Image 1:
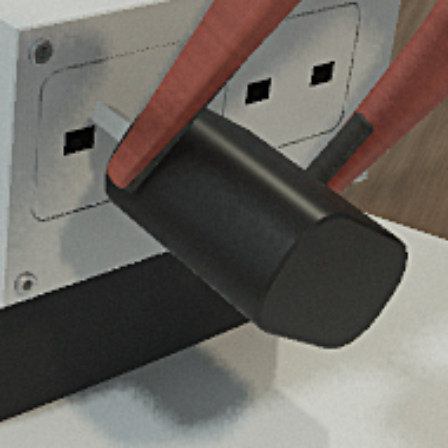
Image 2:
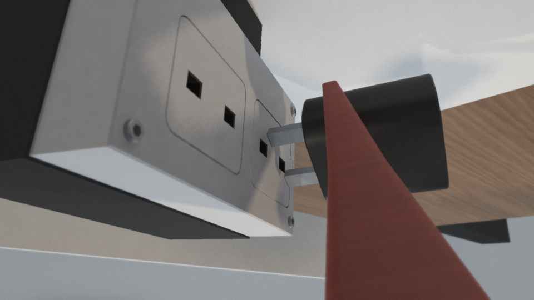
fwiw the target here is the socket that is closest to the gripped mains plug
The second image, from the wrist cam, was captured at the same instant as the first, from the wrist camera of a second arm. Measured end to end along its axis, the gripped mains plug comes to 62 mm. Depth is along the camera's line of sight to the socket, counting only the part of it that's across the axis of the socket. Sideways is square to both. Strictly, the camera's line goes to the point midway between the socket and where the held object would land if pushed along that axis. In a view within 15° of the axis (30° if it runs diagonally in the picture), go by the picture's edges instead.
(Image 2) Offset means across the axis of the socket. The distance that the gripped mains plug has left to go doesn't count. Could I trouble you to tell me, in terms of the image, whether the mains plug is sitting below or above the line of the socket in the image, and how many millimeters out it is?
Below, 1.0 mm
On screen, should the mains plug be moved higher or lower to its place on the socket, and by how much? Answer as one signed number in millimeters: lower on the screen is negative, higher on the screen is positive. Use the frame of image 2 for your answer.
+1.0 mm
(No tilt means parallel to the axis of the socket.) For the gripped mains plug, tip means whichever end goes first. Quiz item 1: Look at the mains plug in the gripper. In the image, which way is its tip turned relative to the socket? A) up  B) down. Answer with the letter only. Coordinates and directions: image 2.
B
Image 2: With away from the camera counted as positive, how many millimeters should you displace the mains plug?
1.6 mm
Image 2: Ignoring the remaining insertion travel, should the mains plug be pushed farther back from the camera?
Yes.
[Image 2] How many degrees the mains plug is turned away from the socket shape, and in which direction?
32° clockwise
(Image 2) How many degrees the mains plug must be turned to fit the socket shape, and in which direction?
32° counterclockwise
